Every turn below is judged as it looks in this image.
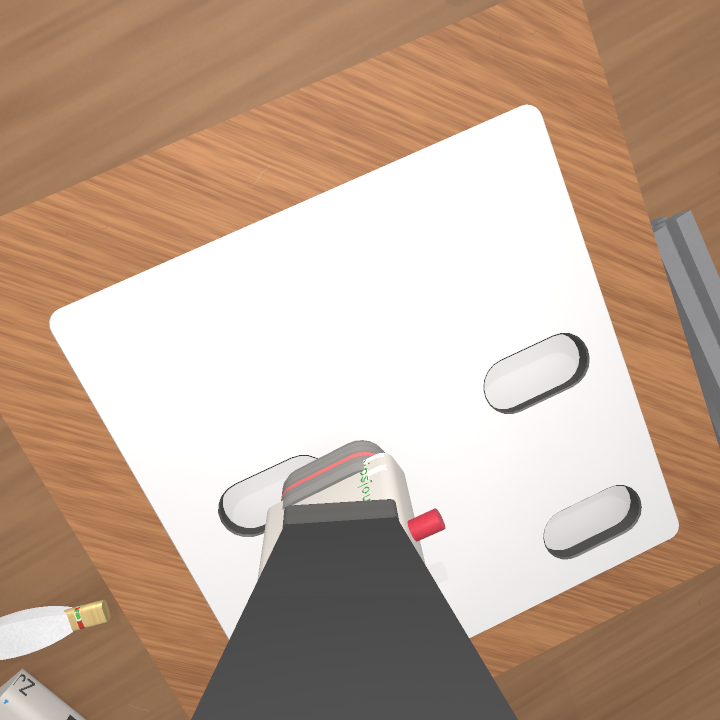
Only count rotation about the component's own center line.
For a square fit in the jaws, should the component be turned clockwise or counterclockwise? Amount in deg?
Clockwise, 30°

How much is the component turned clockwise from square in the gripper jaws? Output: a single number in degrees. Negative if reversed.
-30
